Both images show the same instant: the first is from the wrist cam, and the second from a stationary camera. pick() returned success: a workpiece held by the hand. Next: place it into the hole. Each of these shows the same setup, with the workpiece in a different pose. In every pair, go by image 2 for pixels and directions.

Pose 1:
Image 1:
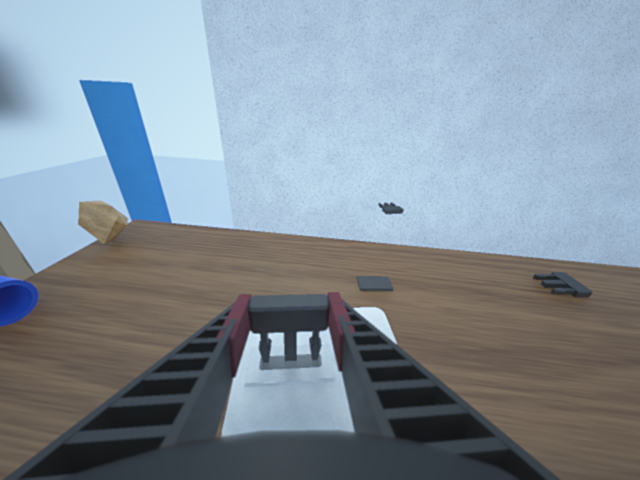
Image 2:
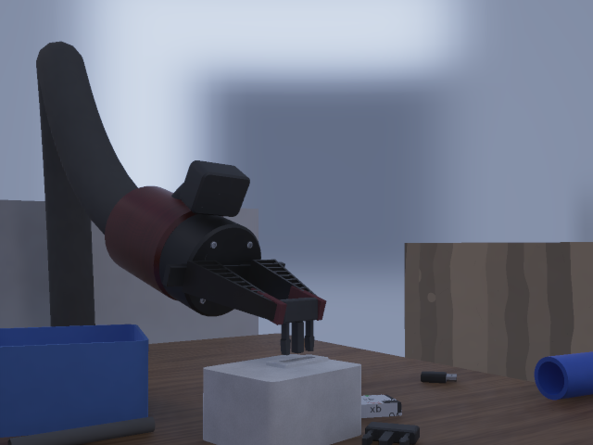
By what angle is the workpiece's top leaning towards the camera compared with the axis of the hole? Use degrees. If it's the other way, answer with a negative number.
0
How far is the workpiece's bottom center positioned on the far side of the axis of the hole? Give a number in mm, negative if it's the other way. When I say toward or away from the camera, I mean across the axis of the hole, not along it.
0.0
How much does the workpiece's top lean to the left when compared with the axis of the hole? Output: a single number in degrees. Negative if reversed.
0
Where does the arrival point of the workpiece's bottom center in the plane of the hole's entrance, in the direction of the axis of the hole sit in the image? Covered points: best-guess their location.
(297, 359)

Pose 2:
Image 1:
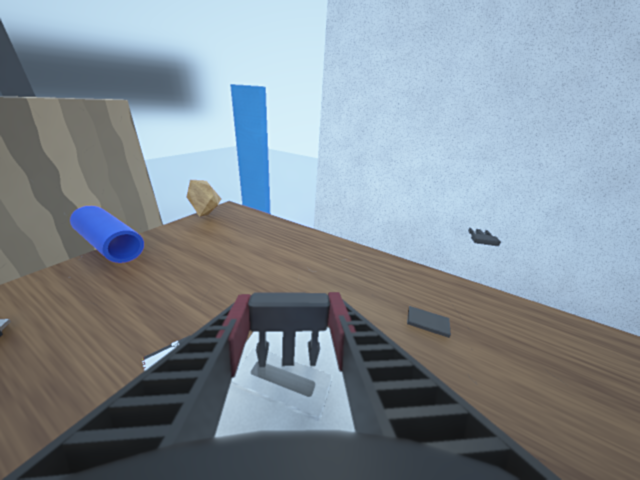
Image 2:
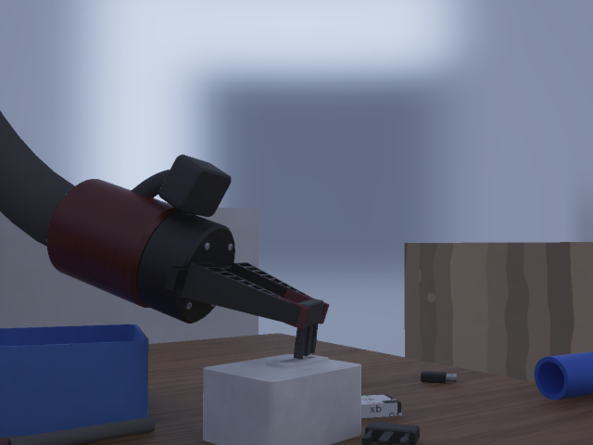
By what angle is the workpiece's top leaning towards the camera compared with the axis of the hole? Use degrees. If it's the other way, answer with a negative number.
4
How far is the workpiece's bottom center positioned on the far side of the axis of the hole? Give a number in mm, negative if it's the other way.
-4.0
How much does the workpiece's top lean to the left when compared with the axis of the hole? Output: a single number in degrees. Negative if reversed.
-7
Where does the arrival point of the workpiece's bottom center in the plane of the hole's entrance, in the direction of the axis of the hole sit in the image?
(304, 360)

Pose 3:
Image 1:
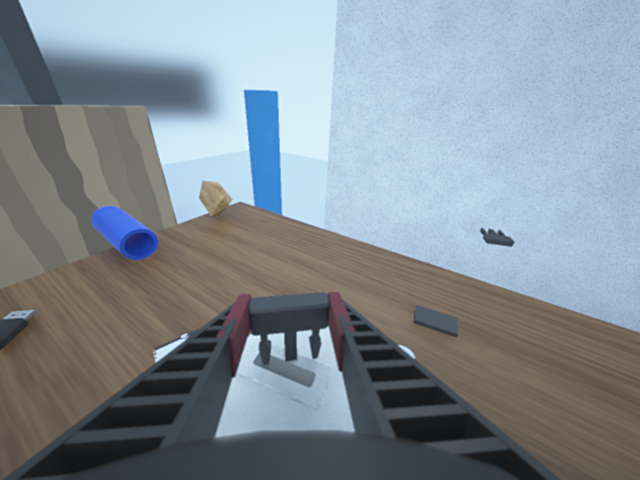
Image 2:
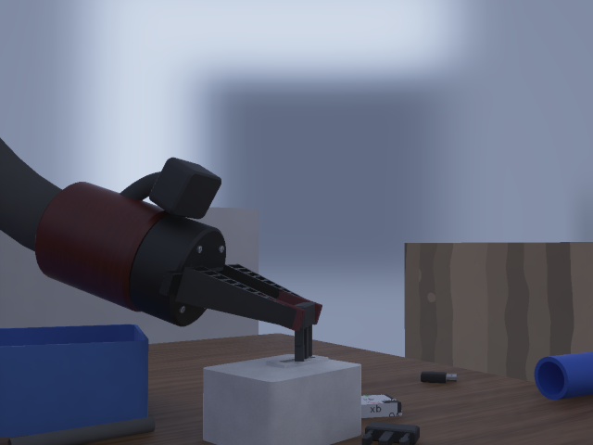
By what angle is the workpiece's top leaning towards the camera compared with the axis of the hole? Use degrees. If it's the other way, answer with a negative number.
0
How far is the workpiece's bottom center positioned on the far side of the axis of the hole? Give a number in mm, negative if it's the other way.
-4.5
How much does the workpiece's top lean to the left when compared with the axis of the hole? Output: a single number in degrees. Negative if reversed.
0
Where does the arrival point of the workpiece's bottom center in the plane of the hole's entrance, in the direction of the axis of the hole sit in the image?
(303, 360)

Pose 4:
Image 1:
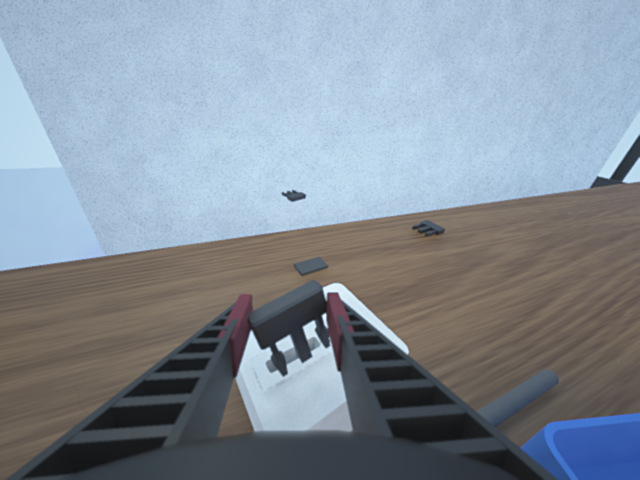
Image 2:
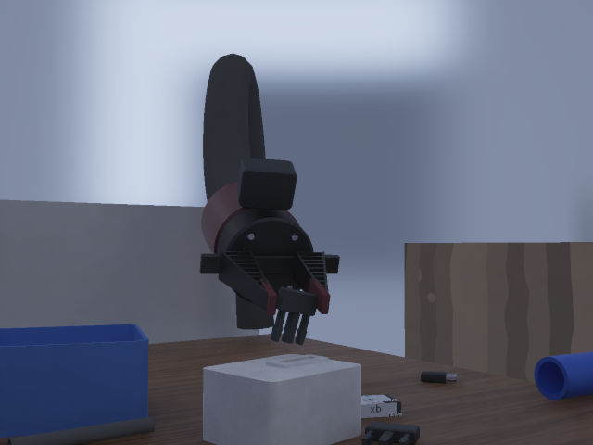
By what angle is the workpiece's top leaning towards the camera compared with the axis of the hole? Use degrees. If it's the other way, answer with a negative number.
0
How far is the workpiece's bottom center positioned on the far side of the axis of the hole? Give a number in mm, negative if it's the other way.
6.8
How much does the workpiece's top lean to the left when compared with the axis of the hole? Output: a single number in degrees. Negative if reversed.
-15
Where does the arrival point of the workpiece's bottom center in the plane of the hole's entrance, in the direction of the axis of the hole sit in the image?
(286, 357)

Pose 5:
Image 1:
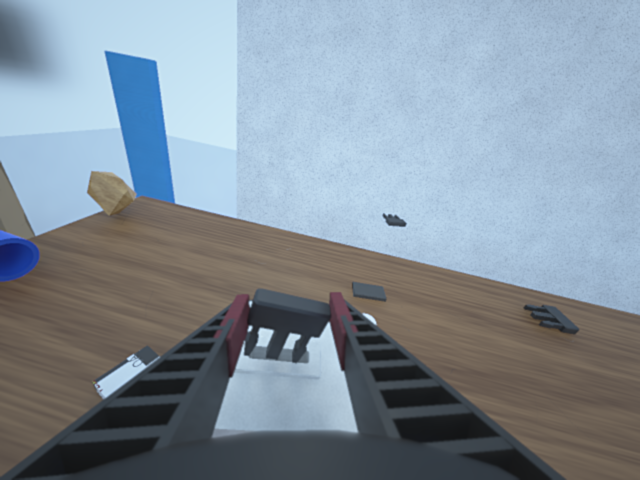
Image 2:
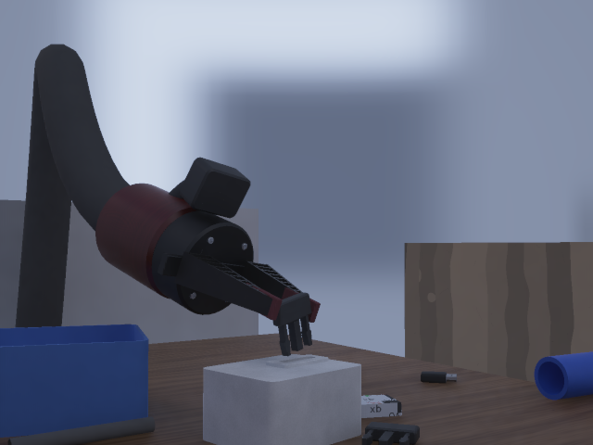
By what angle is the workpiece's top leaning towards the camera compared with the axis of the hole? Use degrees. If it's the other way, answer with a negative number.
8
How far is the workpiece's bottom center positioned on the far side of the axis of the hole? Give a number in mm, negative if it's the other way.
5.3
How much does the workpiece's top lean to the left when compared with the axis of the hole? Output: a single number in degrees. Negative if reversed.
8
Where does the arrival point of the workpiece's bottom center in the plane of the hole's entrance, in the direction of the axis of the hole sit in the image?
(297, 357)
